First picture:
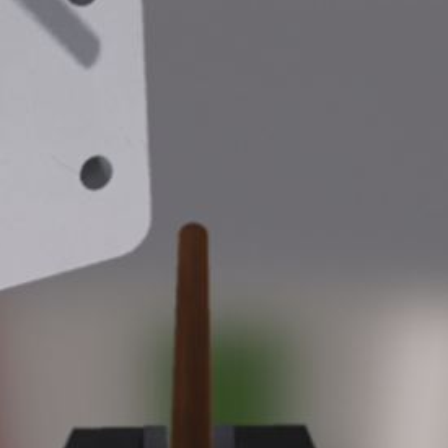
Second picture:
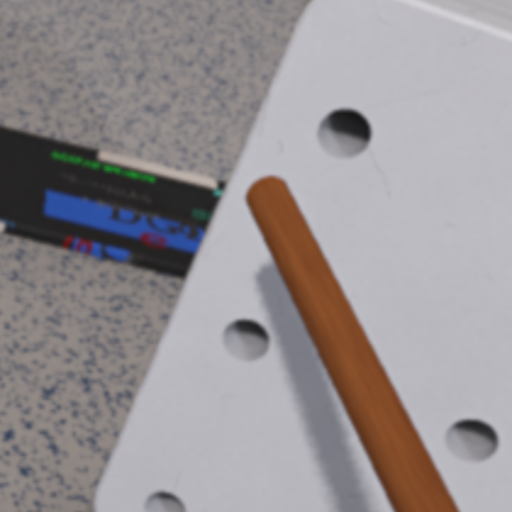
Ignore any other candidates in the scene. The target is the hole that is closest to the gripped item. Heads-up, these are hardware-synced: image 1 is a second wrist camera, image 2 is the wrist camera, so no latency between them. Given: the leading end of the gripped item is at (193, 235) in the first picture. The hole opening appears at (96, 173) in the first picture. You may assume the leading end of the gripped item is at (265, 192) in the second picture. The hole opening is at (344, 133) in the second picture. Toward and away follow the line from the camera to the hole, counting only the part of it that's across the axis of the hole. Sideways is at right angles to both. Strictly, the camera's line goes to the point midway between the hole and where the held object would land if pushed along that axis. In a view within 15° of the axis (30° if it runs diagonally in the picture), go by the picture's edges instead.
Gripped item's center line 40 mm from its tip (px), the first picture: (191, 404)
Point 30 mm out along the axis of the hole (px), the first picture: (199, 249)
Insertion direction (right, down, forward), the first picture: [-0.51, -0.47, 0.72]
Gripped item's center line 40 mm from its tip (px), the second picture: (399, 458)
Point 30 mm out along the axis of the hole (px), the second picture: (270, 233)
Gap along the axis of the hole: 24.2 mm
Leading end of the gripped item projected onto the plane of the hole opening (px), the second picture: (326, 116)
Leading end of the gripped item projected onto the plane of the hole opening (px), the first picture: (111, 175)
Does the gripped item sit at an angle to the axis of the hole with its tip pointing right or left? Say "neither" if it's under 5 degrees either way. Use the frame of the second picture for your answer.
Left
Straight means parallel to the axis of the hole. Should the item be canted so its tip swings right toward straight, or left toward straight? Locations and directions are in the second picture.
Right
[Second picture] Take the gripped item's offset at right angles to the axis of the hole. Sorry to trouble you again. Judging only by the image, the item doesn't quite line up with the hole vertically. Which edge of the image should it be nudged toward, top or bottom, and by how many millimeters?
Bottom, 1.5 mm
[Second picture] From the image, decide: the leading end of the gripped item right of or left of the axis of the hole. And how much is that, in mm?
Left, 2.2 mm
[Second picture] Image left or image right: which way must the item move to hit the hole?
Image right
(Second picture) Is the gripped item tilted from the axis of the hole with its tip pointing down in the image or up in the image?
Up
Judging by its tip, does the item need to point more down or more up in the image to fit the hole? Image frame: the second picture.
down
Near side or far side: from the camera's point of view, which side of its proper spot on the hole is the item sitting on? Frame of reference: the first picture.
Far side
